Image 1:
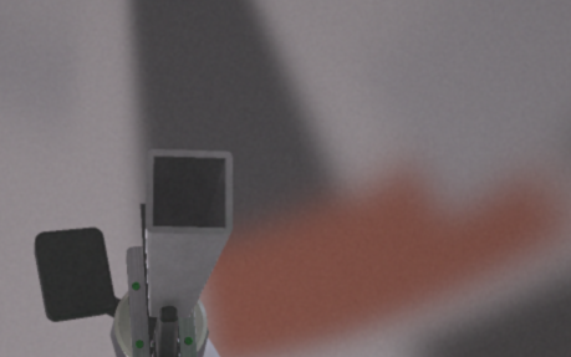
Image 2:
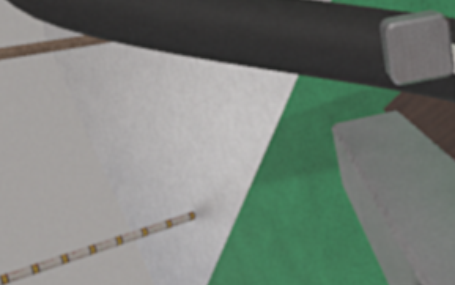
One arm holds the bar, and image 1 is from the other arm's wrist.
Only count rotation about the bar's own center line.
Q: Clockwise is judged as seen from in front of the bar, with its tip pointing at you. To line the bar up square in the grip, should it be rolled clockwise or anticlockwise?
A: anticlockwise
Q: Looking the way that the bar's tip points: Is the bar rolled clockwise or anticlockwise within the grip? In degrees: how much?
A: anticlockwise, 5°
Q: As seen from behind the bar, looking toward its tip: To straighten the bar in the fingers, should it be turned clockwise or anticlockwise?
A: clockwise
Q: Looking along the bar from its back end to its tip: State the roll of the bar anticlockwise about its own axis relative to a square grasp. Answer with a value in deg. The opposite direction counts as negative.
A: 5
